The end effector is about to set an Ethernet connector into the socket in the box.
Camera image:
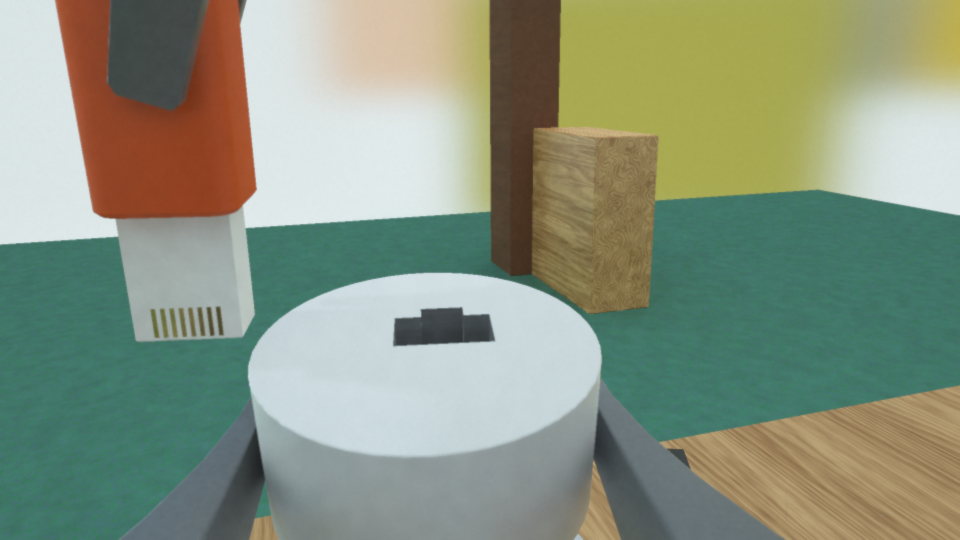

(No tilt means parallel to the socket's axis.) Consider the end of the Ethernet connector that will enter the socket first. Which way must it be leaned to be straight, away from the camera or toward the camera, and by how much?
Away from the camera, 5°
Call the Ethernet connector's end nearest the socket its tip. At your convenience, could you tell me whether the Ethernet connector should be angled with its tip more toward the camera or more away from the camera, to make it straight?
Away
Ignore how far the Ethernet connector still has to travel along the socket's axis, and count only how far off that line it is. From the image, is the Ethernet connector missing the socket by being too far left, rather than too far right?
Yes
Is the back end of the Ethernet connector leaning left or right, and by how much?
Right, 2°
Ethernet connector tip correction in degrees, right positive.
2
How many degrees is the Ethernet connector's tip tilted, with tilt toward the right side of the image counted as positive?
-2°
